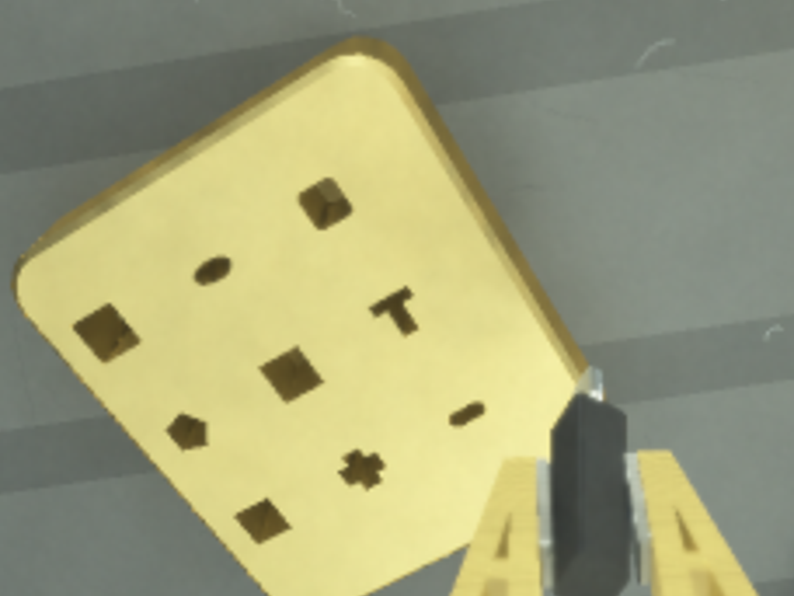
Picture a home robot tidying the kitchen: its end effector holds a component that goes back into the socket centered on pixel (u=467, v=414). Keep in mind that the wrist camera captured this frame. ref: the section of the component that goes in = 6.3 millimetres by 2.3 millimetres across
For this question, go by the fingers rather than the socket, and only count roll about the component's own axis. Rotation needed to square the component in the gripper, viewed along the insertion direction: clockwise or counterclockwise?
Counterclockwise
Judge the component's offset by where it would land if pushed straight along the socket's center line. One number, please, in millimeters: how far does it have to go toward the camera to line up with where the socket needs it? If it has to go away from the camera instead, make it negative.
-13 mm
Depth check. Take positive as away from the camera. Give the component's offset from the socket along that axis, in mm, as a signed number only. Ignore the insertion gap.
-13
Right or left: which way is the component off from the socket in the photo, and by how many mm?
Right, 20 mm
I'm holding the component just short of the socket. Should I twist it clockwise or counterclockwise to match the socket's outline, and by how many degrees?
Clockwise, 33 degrees.
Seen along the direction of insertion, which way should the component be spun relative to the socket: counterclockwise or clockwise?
It should be spun clockwise.
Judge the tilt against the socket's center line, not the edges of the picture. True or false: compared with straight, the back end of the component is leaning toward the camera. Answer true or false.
false
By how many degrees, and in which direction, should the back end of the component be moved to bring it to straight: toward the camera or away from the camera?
2°, toward the camera
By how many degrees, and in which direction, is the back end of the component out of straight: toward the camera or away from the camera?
2°, away from the camera
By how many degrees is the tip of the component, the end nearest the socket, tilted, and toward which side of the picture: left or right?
5° to the right
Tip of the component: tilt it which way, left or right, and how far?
5° to the left
